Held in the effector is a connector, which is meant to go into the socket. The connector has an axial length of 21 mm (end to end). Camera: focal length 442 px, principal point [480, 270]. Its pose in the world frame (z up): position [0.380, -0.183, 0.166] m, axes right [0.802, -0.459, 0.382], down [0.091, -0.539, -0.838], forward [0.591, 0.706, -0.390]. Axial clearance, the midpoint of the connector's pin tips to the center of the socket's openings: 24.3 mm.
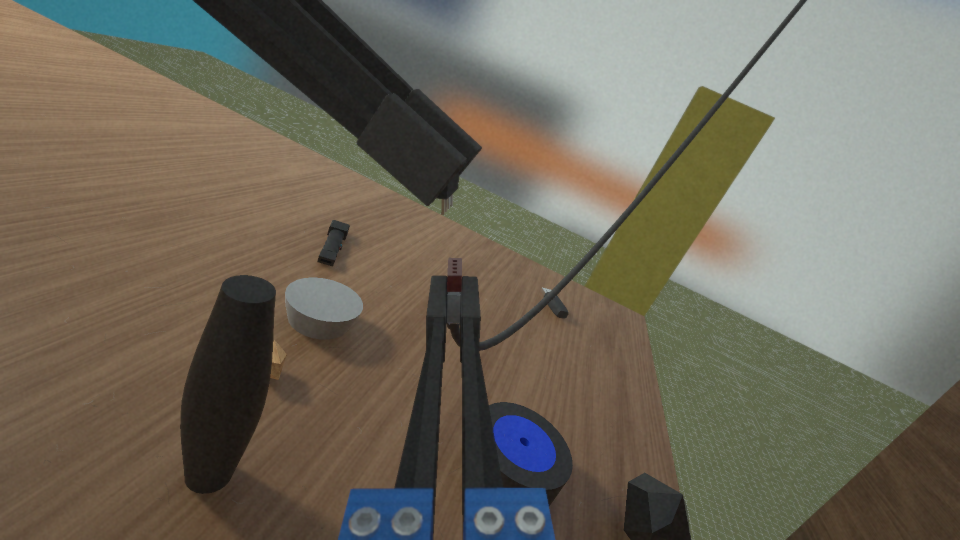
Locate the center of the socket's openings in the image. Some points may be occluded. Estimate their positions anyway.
[454, 266]

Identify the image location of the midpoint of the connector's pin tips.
[447, 210]

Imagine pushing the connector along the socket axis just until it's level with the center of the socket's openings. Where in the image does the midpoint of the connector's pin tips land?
[446, 265]

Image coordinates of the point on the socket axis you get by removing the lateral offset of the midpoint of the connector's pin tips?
[456, 210]

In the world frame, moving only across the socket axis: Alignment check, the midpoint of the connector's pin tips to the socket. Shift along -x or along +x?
+x

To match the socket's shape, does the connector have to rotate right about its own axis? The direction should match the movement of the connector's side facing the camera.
yes

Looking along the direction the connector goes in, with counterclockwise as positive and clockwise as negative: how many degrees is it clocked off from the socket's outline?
-16°

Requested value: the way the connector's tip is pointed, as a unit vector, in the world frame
[0.31, -0.14, -0.94]

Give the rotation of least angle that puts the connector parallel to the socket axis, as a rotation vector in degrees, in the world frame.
[0, 0, 0]

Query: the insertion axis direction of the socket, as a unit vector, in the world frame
[0.31, -0.14, -0.94]

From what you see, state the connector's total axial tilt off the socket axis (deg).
0°

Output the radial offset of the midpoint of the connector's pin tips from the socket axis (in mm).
4 mm
